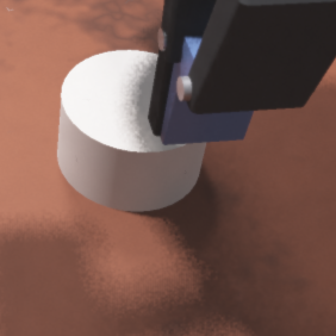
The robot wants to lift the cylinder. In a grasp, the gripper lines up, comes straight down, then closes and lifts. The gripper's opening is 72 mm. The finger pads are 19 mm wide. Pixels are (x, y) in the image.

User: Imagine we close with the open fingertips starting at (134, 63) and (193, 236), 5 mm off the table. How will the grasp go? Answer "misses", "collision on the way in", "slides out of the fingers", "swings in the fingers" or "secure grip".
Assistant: secure grip
